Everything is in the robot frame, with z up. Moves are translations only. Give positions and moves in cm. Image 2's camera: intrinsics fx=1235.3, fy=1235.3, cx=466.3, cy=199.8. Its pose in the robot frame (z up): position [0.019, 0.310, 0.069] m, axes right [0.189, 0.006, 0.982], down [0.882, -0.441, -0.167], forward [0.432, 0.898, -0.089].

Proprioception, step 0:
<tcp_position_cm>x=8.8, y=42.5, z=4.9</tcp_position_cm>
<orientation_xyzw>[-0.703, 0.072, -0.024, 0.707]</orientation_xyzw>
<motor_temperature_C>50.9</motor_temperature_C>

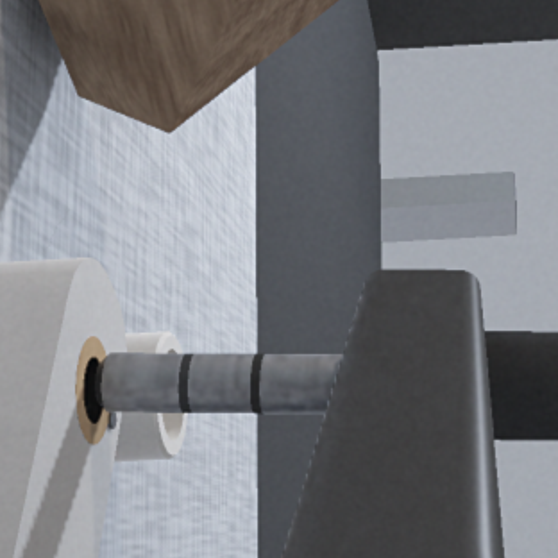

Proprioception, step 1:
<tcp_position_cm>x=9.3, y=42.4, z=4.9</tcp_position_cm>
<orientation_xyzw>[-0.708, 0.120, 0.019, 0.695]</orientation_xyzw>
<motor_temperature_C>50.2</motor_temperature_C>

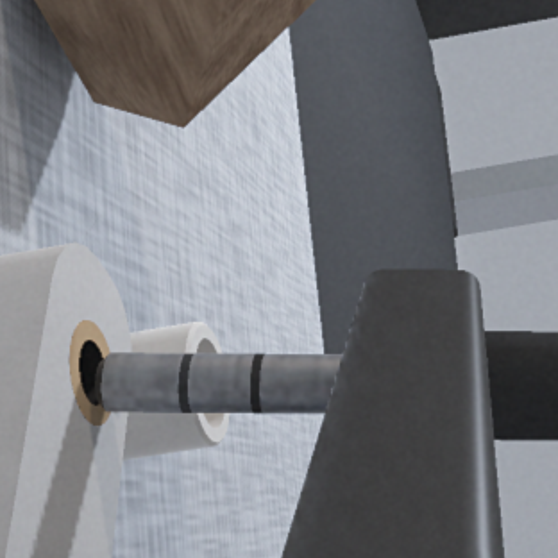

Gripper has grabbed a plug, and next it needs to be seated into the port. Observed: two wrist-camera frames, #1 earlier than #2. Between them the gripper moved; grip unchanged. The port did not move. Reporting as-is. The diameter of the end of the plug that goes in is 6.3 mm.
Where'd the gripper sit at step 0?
x=8.8, y=42.5, z=4.9

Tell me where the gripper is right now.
x=9.3, y=42.4, z=4.9
